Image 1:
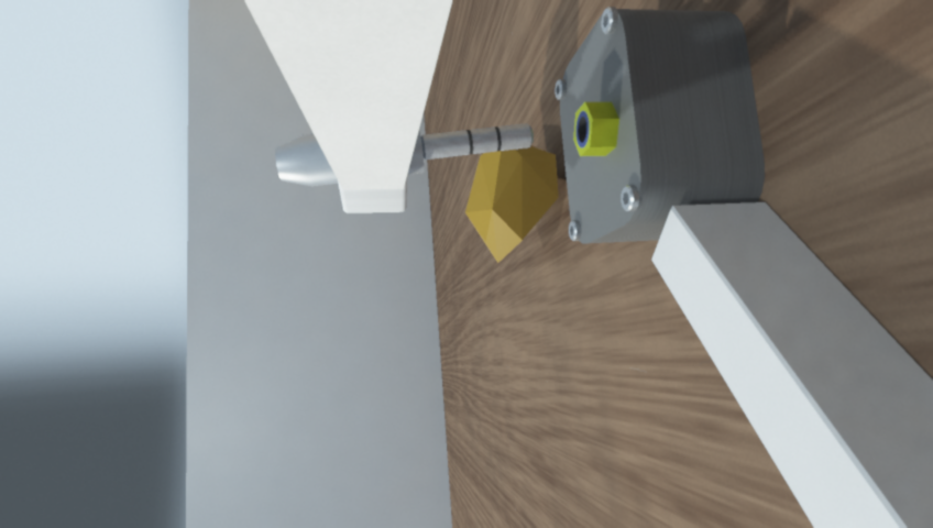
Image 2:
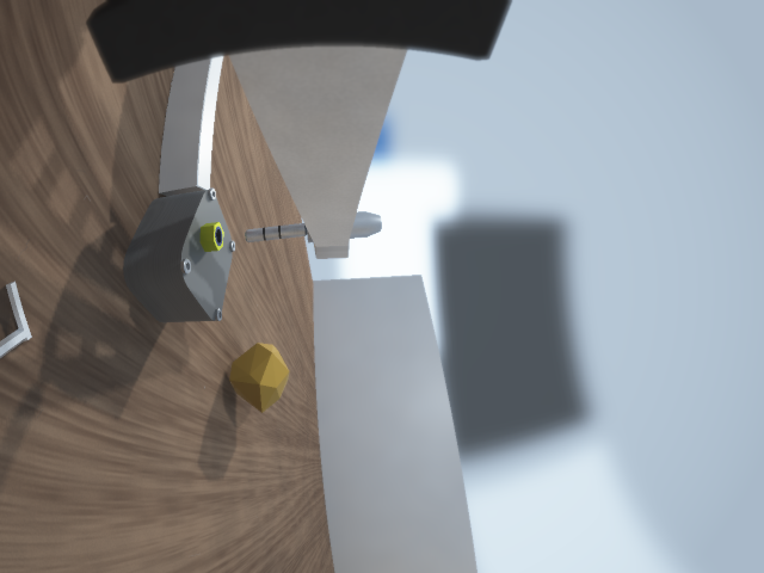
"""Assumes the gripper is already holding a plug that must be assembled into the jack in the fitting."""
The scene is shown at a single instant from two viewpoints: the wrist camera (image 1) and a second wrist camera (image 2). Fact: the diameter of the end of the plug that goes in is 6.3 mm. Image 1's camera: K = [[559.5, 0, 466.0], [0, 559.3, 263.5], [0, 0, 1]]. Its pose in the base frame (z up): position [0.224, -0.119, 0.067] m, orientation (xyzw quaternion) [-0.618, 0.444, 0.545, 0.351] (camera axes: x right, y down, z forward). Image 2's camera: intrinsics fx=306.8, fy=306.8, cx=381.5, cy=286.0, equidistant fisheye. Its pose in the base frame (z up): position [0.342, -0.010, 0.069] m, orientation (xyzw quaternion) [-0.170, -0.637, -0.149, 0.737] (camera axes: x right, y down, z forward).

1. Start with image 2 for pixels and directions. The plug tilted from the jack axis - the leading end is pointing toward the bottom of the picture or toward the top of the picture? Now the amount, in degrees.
Down, 2 degrees
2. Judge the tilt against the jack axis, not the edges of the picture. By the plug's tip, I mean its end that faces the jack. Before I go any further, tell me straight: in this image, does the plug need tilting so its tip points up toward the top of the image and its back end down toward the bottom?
Yes
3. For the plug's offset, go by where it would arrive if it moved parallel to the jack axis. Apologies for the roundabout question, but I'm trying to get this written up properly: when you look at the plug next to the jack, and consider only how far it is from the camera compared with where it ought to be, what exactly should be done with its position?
Move it closer to the camera
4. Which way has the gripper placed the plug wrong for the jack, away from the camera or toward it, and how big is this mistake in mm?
Away from the camera, 2.0 mm.
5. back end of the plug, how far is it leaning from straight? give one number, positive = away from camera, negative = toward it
+5°
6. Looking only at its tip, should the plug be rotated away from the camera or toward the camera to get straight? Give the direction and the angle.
Away from the camera, 5°
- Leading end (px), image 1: (531, 135)
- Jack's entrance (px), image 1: (582, 129)
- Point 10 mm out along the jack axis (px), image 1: (546, 130)
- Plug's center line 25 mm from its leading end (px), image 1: (439, 145)
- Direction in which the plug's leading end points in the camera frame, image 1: [0.98, -0.14, 0.13]
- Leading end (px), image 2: (245, 236)
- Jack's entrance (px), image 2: (218, 236)
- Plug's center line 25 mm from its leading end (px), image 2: (296, 230)
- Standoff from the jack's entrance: 13.6 mm
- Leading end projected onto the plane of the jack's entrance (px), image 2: (220, 238)
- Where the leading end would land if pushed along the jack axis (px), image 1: (579, 134)
